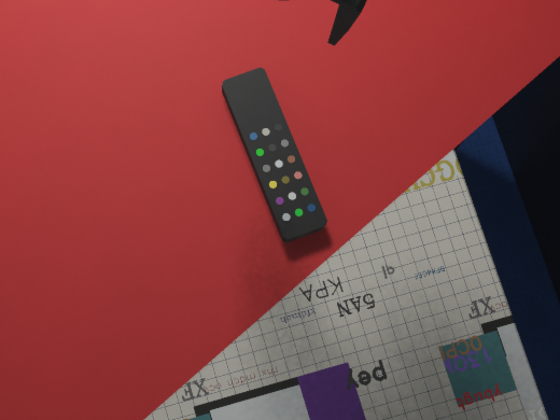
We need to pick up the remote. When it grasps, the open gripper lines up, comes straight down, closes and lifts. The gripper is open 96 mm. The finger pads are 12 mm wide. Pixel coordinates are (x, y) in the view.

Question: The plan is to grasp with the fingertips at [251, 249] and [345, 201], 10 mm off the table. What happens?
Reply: It's held firmly, and lifts cleanly.
